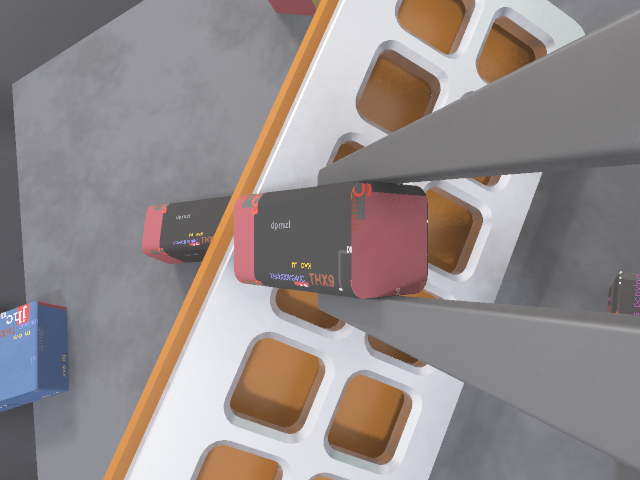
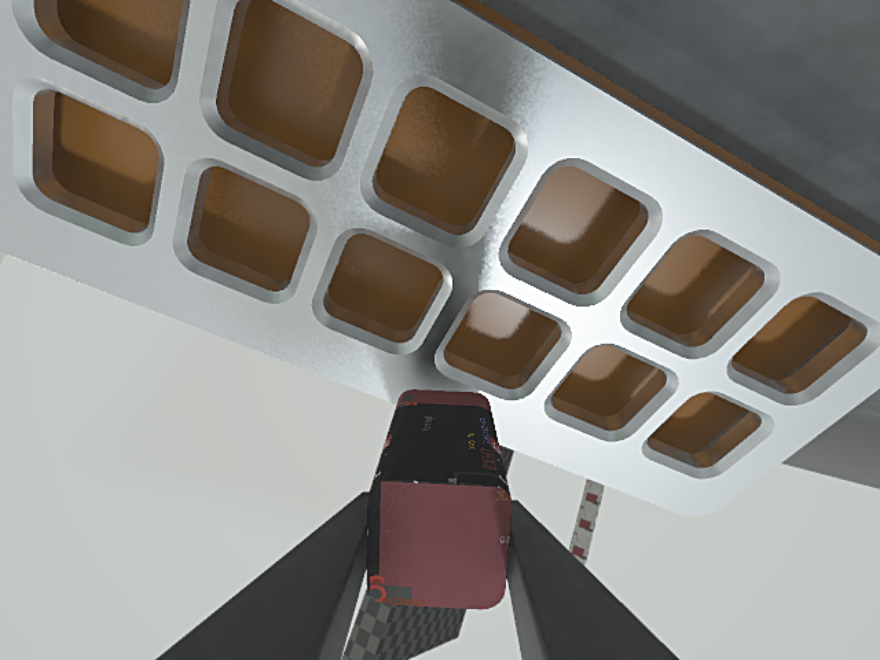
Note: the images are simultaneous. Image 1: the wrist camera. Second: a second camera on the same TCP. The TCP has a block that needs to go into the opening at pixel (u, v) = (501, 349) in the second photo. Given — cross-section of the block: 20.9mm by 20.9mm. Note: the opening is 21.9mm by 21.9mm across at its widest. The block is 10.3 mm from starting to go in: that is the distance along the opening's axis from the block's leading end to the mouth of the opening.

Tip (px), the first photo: [271, 239]
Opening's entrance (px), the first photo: [324, 285]
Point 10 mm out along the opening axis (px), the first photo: [337, 288]
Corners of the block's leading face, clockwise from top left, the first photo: [233, 193], [305, 198], [305, 280], [233, 284]
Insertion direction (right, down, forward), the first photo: [-0.32, 0.00, 0.95]
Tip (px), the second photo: [442, 434]
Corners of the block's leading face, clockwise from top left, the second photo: [397, 388], [491, 392], [485, 478], [395, 474]
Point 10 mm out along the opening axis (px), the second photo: [505, 376]
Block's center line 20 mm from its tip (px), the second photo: [440, 479]
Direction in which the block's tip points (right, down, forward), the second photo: [0.02, -0.20, 0.98]
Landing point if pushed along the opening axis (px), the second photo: [443, 403]
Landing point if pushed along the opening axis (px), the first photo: [262, 239]
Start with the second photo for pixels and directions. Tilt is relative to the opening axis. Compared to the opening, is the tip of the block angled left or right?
Left.
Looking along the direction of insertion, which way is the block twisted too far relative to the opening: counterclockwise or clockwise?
counterclockwise
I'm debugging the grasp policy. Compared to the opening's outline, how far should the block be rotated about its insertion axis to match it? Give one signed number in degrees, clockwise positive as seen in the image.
24°
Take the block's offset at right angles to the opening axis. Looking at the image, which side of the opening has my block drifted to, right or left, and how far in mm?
Left, 14 mm
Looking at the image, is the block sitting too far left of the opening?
Yes
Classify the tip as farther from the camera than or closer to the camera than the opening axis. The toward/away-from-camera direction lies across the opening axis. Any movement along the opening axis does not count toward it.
Farther
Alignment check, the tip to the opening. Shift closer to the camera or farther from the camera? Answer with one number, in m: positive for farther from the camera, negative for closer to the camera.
-0.016
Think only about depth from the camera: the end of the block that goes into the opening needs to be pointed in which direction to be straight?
Toward the camera
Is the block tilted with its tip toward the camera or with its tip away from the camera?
It's tilted 21° with its tip away from the camera.
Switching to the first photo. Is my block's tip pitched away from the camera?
No.
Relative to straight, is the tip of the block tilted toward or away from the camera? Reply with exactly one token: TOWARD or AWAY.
TOWARD
